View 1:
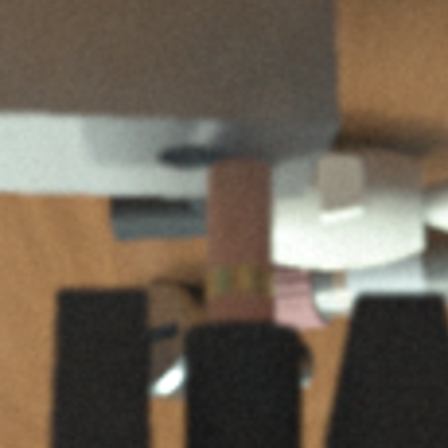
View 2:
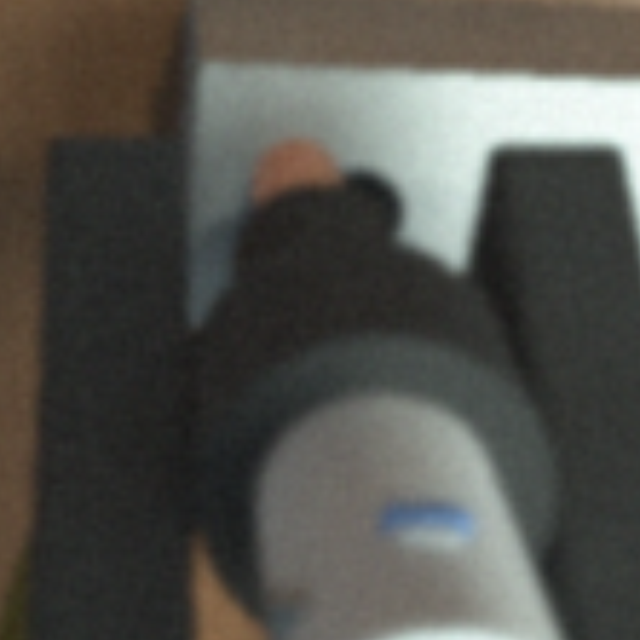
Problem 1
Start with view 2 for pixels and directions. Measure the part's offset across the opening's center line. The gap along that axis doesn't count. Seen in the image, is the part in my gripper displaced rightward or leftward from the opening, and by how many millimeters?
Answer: Leftward, 3.1 mm

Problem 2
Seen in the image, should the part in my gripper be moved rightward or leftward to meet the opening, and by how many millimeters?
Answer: Rightward, 3.1 mm

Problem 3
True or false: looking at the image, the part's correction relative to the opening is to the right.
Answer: True

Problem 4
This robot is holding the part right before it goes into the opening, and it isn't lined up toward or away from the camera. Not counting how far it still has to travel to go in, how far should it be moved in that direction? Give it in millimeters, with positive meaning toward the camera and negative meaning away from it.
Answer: -3.4 mm

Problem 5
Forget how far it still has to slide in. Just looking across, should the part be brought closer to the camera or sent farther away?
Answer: farther away

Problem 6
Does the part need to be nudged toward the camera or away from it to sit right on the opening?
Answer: Away from it
